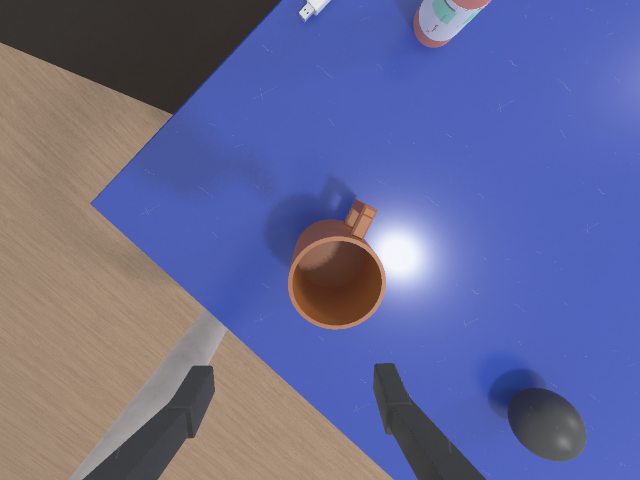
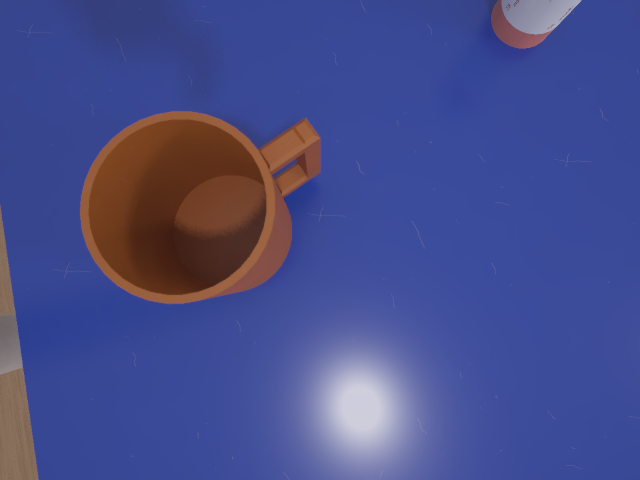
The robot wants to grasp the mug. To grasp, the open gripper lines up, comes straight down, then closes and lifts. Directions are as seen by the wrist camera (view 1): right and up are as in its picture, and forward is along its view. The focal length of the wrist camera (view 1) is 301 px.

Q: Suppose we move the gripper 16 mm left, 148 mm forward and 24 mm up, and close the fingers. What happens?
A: It's held firmly, and lifts cleanly.

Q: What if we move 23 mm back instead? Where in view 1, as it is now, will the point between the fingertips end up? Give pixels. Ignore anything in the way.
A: (288, 407)

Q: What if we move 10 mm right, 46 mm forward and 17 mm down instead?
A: (319, 370)

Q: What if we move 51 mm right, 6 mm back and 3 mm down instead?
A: (421, 392)

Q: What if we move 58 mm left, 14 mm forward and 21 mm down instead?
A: (173, 409)

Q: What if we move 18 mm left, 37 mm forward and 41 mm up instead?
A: (266, 271)

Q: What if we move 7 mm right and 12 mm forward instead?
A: (312, 365)

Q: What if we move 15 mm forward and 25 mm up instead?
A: (297, 310)

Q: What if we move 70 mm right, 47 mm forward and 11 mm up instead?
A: (421, 321)
